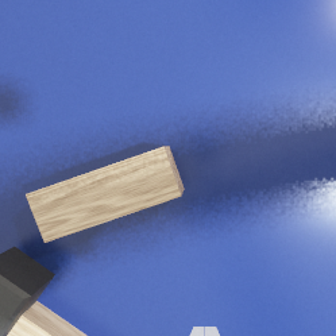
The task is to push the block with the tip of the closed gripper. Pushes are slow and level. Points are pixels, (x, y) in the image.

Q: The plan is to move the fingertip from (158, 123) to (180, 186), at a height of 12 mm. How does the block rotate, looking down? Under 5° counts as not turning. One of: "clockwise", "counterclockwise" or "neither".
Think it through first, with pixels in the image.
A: In the image, it goes mostly down.
The center of mass is at (110, 191).
The push's line passes right of the center of mass.
Pushing down, right of the center of mass, turns it clockwise.
Answer: clockwise
